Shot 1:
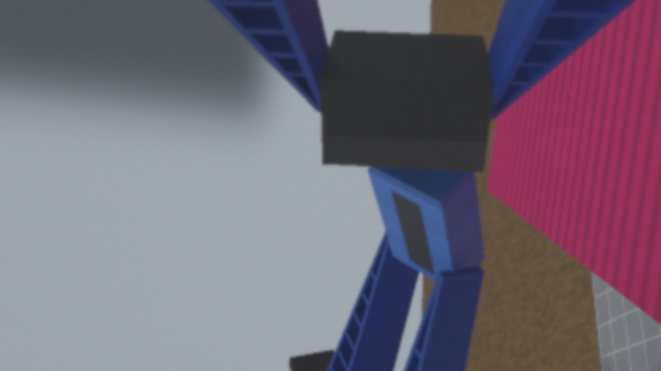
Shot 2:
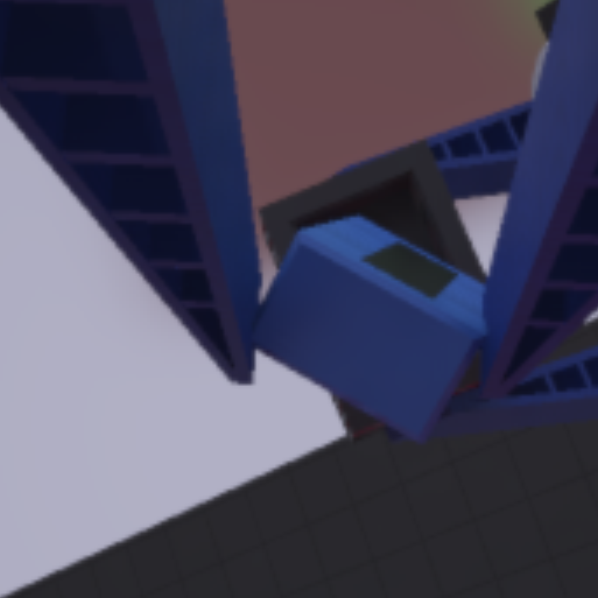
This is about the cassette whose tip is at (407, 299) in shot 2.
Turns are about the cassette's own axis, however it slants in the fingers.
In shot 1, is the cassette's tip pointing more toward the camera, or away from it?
Toward
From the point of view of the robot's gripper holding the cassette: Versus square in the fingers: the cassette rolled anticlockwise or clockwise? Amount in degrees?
Clockwise, 25°
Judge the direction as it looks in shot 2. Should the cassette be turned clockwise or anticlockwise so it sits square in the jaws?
Anticlockwise
